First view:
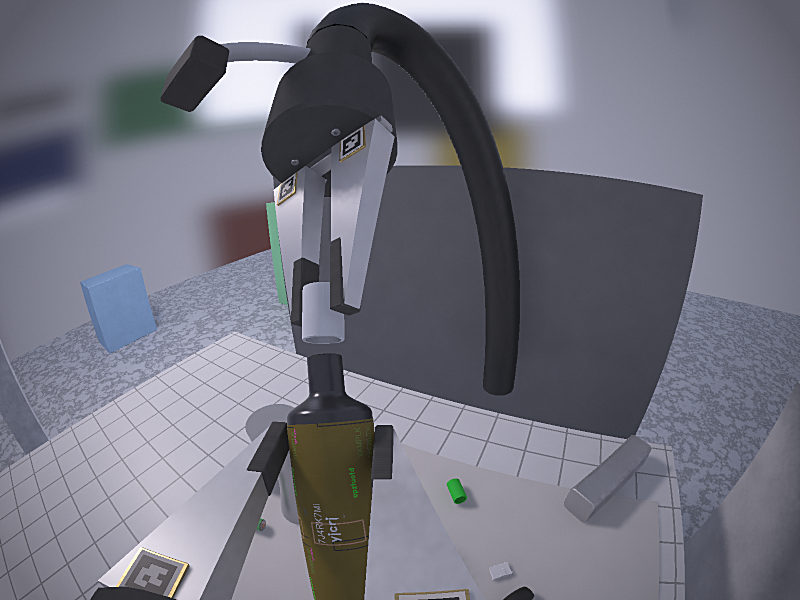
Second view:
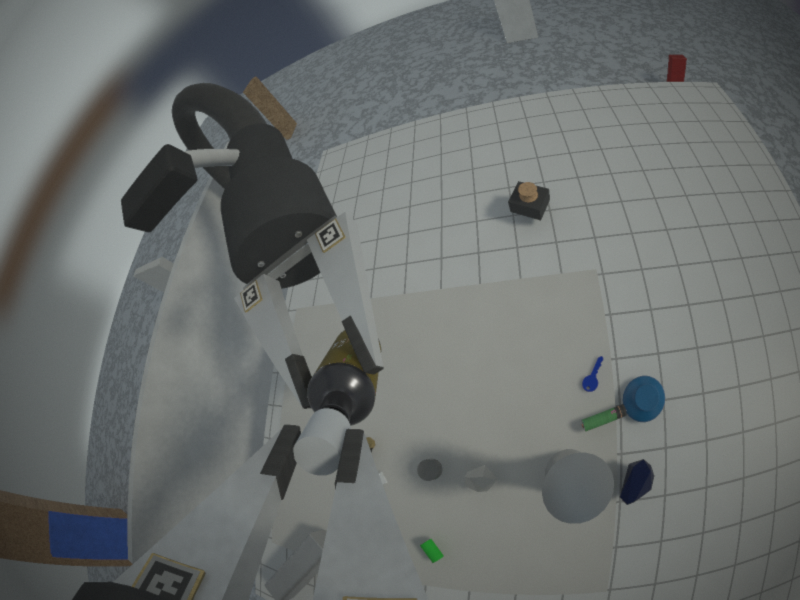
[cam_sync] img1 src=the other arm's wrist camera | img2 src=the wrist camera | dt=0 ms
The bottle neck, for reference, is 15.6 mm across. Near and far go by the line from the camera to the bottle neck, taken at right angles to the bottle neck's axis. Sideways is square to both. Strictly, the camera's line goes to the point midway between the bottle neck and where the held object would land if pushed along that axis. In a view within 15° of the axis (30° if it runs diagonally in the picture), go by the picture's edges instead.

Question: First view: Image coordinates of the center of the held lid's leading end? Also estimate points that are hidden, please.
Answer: [323, 340]
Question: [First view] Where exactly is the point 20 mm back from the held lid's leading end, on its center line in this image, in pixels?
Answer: [323, 297]
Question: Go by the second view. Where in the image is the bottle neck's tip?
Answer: [332, 419]
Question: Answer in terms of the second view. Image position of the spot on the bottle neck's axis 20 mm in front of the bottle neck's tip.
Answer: [325, 441]
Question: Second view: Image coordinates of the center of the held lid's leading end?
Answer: [329, 426]
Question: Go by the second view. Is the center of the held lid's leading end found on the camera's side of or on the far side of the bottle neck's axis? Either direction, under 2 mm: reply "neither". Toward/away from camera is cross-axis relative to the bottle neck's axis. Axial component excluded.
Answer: neither
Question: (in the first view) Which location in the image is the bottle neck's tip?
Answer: [324, 356]
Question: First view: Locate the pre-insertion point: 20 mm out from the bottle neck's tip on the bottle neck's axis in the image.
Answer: [321, 313]
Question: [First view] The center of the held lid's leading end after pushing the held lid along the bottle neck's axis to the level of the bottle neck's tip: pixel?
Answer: [324, 356]
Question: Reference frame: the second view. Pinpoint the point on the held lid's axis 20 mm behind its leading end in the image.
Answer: [318, 451]
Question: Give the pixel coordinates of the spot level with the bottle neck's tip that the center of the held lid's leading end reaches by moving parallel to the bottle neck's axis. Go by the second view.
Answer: [332, 419]
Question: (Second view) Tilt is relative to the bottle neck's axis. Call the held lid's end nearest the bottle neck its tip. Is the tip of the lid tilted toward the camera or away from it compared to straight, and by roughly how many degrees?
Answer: Toward the camera, 2°
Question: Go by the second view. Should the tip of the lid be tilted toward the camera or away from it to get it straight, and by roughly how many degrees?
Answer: Away from the camera, 2°
